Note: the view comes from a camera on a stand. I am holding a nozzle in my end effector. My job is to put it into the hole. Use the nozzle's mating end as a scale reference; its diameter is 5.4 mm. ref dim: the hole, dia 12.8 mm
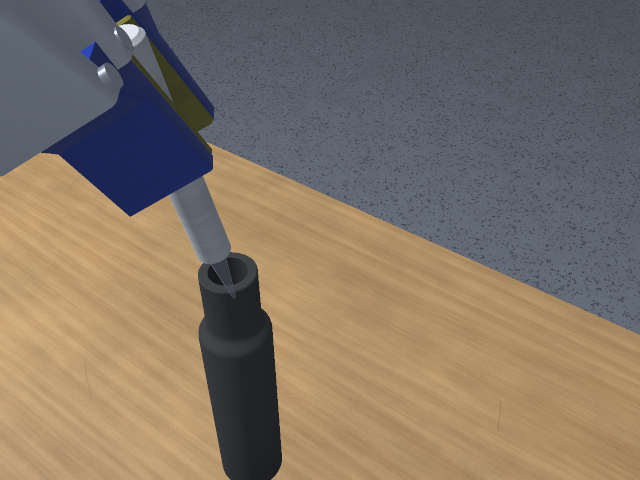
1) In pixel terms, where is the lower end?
x=234, y=297
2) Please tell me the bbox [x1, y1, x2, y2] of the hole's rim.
[207, 257, 248, 285]
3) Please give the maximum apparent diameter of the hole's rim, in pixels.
41 px
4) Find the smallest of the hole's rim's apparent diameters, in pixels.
28 px
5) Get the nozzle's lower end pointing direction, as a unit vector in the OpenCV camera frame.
[0.17, 0.65, 0.74]
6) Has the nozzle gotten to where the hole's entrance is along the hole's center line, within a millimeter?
Yes
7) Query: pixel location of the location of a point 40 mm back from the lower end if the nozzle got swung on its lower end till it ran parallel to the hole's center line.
x=220, y=188
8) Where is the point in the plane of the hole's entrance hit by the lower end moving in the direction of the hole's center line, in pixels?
x=234, y=297
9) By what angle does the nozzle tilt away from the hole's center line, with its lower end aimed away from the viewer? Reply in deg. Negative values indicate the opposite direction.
5.8
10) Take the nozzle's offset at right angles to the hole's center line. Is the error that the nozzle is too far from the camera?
No
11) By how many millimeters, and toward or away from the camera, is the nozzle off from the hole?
12.0 mm toward the camera.
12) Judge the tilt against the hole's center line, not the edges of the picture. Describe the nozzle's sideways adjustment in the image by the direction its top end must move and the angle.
Right, 10.4°
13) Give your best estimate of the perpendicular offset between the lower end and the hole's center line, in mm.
12.0 mm
